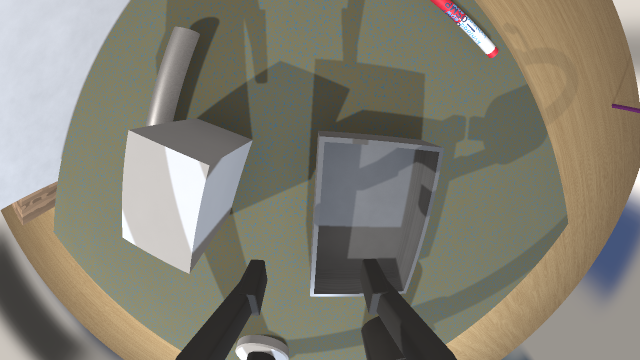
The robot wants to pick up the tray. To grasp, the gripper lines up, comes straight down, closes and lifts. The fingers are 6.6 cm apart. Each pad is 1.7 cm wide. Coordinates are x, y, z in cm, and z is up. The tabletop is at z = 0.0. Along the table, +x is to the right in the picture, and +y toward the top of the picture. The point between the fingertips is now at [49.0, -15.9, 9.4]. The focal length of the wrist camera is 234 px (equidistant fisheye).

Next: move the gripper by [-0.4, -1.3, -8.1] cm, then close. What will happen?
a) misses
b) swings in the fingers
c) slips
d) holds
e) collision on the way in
d

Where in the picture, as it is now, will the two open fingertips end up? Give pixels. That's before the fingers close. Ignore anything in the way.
[277, 230] and [342, 230]

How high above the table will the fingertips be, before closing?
1.3 cm

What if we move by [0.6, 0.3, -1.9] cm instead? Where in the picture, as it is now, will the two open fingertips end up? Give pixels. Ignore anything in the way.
[277, 252] and [364, 251]

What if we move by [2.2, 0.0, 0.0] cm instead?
[297, 271] and [390, 267]

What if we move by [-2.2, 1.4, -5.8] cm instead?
[251, 216] and [325, 216]

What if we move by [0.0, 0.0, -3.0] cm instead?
[272, 247] and [354, 246]

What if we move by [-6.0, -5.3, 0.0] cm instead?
[208, 310] and [281, 318]

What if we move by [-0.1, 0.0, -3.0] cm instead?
[270, 247] and [352, 246]
